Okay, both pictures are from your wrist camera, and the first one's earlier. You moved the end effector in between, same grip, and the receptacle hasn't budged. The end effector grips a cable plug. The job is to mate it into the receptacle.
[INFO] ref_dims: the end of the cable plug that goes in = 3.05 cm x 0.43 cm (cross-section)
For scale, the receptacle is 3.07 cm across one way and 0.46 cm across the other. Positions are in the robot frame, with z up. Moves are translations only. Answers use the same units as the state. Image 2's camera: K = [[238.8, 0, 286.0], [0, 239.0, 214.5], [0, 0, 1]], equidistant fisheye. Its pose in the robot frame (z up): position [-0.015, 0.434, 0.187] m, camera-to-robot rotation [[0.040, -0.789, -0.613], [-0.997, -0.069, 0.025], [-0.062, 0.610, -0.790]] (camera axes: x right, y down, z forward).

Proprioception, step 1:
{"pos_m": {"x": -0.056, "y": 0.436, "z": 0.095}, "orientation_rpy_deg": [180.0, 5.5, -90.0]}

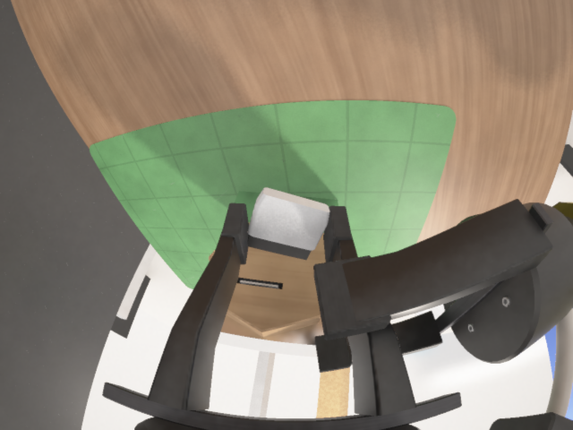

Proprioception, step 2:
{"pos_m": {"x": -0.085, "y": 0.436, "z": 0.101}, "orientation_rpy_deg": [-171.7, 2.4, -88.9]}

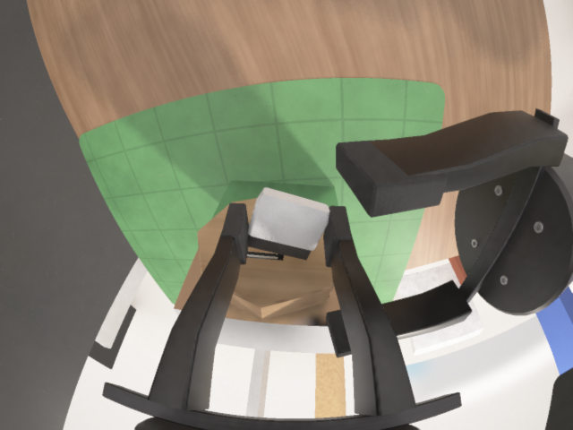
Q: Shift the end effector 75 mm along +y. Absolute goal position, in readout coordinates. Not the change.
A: {"x": -0.085, "y": 0.511, "z": 0.101}

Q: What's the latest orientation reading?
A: [-171.7, 2.4, -88.9]

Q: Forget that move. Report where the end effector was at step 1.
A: {"x": -0.056, "y": 0.436, "z": 0.095}
